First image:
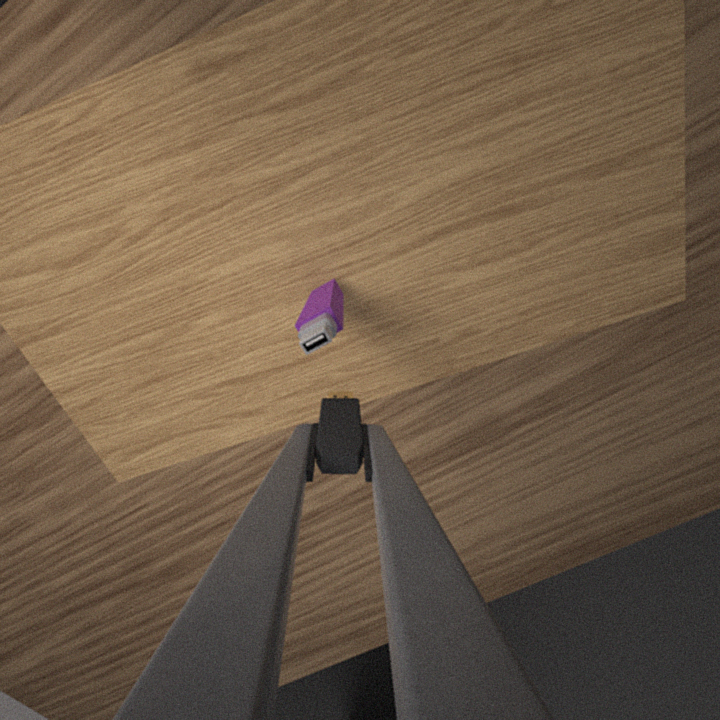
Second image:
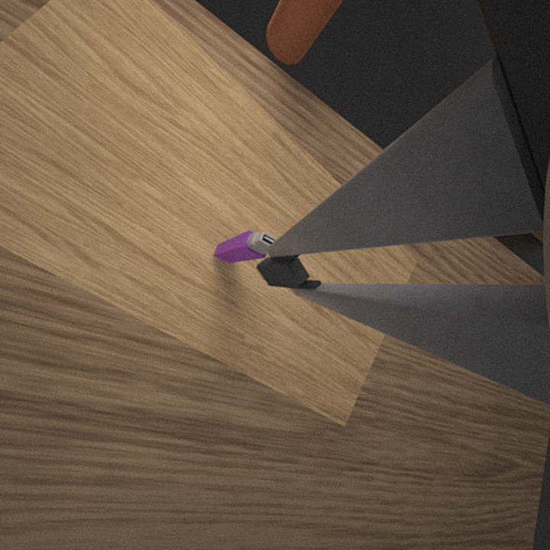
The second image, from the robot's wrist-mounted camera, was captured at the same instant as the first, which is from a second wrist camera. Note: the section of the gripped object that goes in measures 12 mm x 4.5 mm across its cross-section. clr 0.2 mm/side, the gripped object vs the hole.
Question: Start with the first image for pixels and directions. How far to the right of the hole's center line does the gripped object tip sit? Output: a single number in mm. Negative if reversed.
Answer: +14.9
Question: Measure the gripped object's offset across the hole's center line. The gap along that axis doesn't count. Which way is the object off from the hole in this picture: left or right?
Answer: right
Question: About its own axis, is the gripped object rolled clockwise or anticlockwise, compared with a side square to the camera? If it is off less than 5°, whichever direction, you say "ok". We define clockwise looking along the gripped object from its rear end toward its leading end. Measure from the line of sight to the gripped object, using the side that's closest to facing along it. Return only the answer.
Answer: ok
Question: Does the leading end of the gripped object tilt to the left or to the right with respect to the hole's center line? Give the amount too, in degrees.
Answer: 0°
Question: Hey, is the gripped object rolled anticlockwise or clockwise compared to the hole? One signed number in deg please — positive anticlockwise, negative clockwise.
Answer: -30
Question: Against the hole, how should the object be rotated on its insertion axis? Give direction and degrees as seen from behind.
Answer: Anticlockwise 30°
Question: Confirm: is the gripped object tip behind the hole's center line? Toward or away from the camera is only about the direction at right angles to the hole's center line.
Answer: Yes
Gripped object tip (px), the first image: (340, 395)
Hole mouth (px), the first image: (315, 342)
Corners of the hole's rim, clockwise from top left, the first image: (302, 344), (323, 332), (328, 340), (307, 352)
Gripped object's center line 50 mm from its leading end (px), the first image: (339, 461)
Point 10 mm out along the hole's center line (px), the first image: (313, 349)
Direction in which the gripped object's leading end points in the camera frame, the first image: [-0.02, -0.35, 0.94]
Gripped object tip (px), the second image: (261, 272)
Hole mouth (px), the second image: (269, 240)
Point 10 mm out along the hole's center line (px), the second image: (275, 239)
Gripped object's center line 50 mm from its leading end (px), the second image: (297, 271)
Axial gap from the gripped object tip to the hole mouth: 10.1 mm
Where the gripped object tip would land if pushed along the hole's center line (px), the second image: (255, 272)
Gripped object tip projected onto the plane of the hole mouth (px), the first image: (340, 386)
